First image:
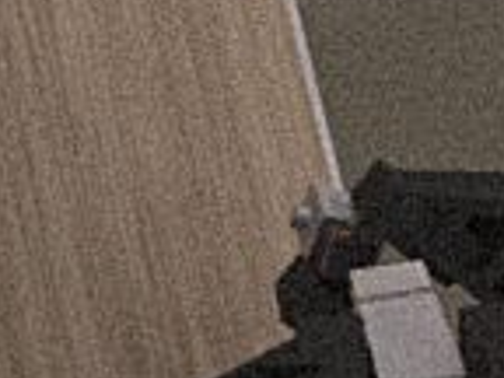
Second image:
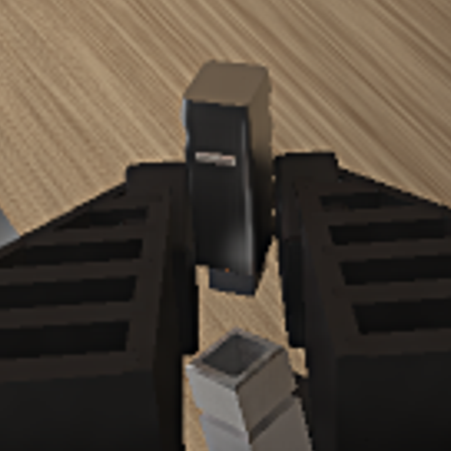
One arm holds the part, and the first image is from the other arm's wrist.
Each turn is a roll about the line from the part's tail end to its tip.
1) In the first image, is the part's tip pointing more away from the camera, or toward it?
Toward
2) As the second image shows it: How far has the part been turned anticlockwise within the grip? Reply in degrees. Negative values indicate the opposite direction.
-19.5
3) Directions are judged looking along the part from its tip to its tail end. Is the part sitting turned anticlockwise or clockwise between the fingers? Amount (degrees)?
Anticlockwise, 19.5°
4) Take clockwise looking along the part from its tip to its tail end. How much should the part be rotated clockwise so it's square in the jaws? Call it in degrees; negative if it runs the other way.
19.5
